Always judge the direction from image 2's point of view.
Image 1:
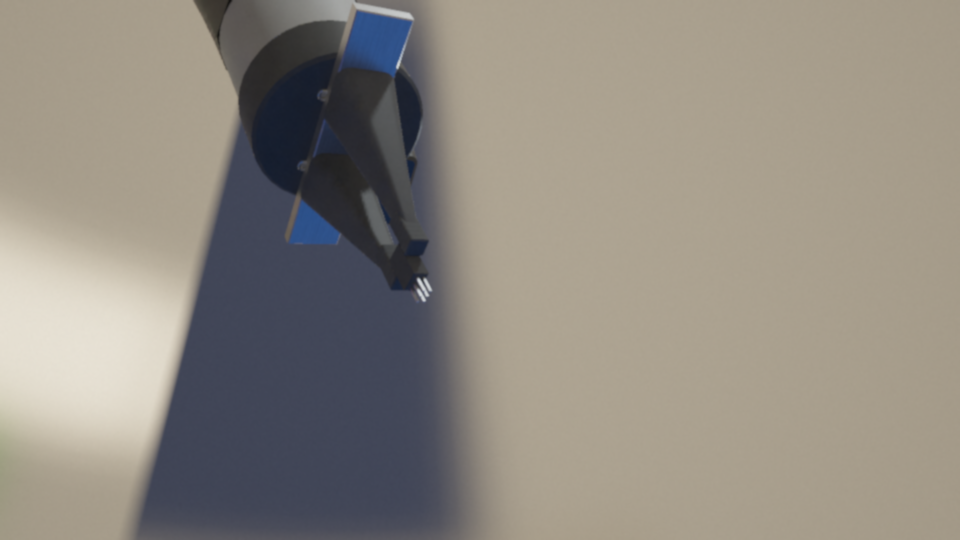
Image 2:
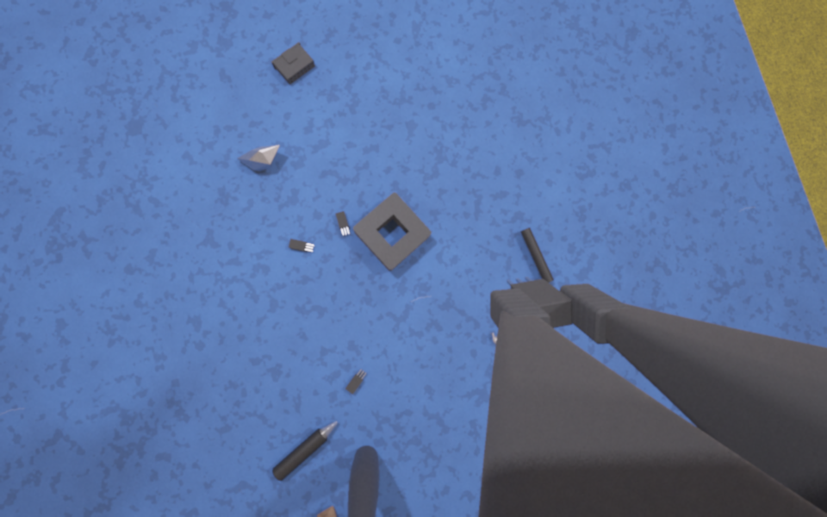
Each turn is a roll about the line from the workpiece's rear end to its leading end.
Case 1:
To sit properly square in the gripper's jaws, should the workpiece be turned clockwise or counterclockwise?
Clockwise
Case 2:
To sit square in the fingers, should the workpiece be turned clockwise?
Yes
